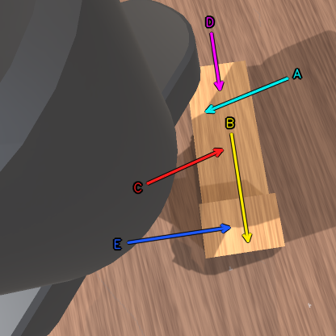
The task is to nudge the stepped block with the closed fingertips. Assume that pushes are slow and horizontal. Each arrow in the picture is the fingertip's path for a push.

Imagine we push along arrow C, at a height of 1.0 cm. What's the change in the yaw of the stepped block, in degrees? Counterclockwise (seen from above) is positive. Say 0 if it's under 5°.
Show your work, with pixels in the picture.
The push goes from [147, 183] to [221, 150].
In the picture, it goes mostly right.
The center of mass is at [231, 169].
The push's line passes above the center of mass.
Pushing right, above the center of mass, turns it clockwise.
Answer: -31
